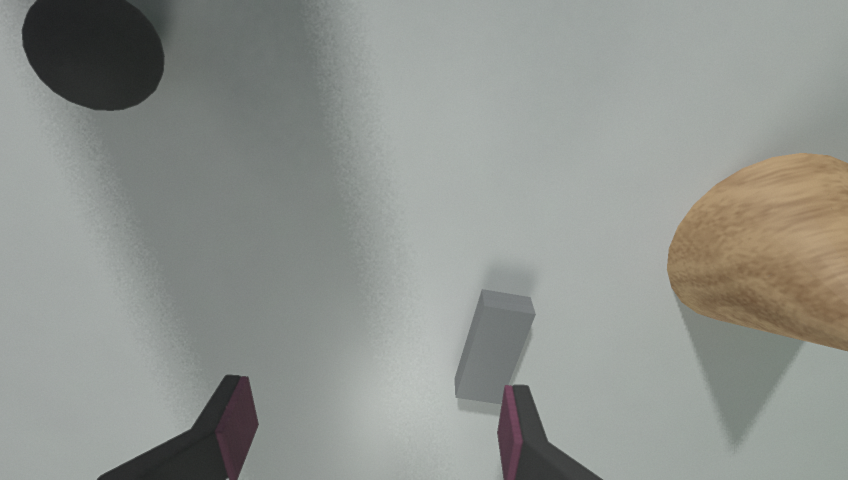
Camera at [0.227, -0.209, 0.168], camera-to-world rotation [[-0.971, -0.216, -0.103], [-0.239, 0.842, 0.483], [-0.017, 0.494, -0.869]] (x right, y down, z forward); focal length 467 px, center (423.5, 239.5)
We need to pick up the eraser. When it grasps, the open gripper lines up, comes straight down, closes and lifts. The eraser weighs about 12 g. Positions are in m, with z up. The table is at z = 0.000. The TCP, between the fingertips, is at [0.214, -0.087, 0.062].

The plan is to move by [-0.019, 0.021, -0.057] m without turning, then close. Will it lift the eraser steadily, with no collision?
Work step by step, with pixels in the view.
Open fingertips: [334, 340] and [509, 346]
Their height above the table: 0.005 m
Way in: a finger hits the eraser at [518, 337].
Answer: No
